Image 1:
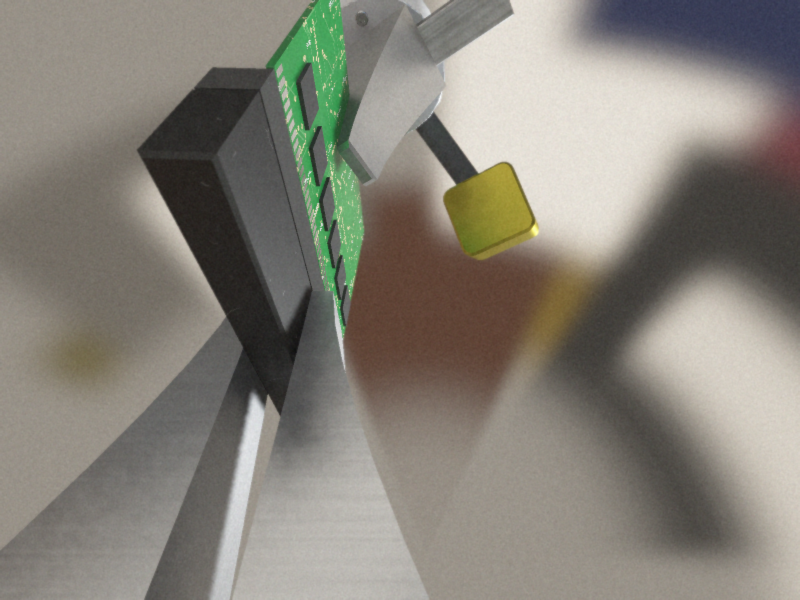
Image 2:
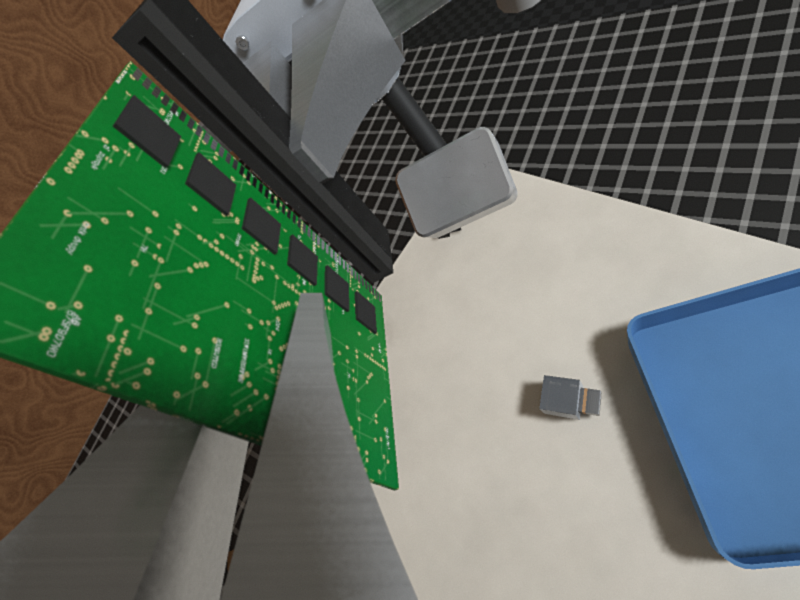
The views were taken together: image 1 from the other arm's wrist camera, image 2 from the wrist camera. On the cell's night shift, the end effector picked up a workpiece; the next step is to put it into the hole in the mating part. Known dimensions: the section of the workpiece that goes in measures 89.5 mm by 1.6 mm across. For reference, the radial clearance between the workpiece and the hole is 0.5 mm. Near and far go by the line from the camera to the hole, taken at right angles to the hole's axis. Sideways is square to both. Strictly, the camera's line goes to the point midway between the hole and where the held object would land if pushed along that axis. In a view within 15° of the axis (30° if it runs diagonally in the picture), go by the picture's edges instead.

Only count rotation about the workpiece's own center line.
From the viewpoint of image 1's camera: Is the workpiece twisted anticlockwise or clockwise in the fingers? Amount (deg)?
clockwise, 31°
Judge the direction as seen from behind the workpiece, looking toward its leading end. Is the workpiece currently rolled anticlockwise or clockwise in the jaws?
anticlockwise
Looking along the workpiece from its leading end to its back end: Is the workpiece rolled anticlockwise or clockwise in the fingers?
clockwise
